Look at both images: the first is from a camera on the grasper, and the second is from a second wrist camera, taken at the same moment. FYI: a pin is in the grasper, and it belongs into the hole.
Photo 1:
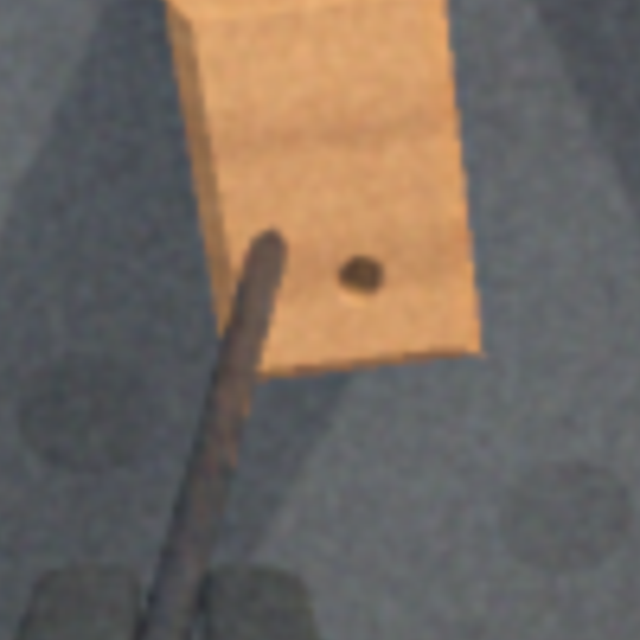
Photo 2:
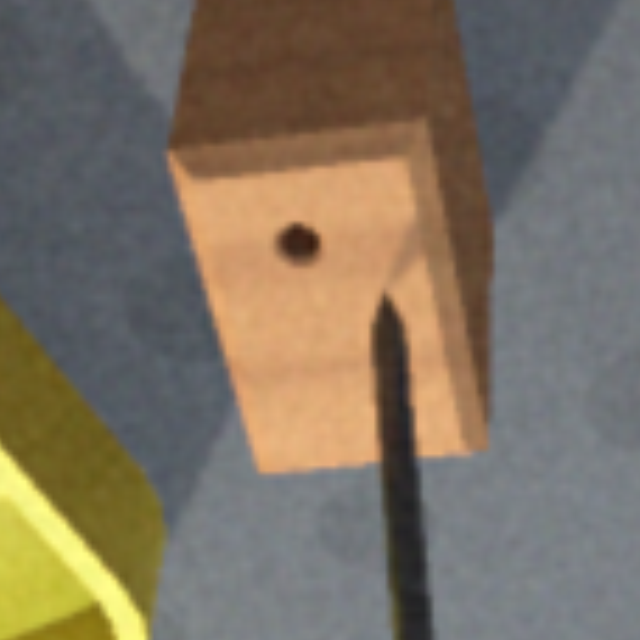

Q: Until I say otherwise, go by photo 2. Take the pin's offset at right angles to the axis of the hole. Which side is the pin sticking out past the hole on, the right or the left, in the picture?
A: right
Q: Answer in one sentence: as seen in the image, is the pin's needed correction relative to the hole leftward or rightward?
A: Its needed correction is leftward.
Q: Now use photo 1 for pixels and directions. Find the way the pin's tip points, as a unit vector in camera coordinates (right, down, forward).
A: [0.09, -0.47, 0.88]
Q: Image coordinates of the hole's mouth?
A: (359, 281)
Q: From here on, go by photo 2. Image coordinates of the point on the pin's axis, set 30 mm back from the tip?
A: (410, 602)
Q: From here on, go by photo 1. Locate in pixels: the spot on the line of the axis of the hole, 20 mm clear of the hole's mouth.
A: (367, 425)
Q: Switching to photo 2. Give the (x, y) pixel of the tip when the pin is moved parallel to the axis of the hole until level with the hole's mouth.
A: (385, 292)
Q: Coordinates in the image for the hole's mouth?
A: (299, 244)
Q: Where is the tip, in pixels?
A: (385, 293)
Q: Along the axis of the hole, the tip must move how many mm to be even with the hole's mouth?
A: 0.2 mm
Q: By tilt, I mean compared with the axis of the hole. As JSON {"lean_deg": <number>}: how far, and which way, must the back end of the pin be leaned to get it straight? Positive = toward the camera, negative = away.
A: {"lean_deg": 4}
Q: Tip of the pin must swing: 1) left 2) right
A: 2
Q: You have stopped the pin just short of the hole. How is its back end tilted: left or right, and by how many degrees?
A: Right, 6°
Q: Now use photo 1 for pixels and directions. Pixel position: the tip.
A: (274, 228)
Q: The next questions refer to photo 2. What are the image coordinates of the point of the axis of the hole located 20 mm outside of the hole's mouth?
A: (278, 425)
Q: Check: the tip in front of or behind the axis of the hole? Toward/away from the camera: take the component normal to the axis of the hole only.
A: behind
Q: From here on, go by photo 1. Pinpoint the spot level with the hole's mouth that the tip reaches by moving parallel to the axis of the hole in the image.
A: (274, 227)
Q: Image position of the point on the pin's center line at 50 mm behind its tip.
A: (181, 576)
